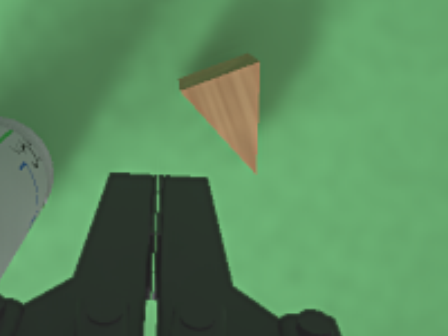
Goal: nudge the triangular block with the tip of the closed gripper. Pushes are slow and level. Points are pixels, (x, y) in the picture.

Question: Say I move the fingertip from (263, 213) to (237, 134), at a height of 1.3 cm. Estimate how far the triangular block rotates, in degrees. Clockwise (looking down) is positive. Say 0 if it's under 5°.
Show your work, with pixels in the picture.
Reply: In the picture, it goes mostly up.
The center of mass is at (227, 101).
The push's line passes through the center of mass.
Pushing up, through the center of mass, slides it with almost no turn.
Answer: 0
